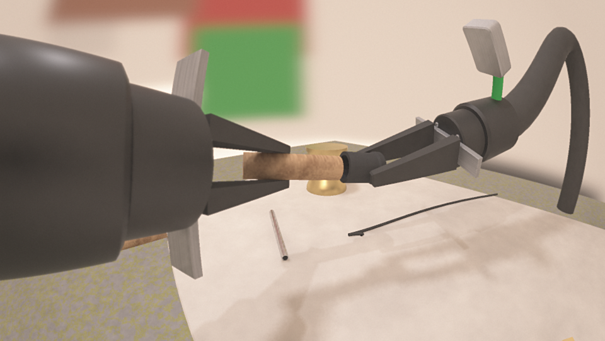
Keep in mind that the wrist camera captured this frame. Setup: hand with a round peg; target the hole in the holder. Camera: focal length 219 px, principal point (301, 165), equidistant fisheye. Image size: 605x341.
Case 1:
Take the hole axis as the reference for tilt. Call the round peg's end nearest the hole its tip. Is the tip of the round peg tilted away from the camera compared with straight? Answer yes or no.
yes
